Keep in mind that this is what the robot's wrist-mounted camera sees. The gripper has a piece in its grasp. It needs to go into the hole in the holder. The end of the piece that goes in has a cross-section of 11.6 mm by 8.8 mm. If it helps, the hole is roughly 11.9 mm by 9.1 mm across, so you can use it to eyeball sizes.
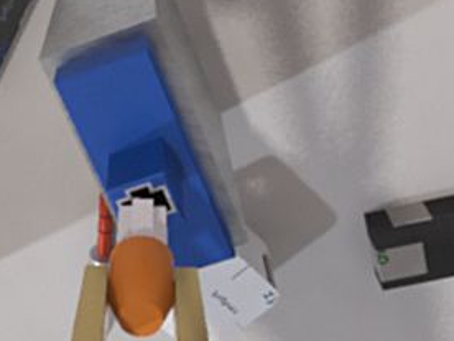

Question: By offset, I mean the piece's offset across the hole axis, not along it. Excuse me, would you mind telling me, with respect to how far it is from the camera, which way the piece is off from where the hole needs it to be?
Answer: Too near the camera
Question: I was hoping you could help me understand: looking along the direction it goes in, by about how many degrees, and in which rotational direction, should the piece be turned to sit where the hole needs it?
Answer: 22° counterclockwise
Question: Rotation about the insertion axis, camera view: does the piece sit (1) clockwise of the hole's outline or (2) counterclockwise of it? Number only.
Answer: 1
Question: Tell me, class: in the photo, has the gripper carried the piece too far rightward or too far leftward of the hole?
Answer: It has carried it too far leftward.
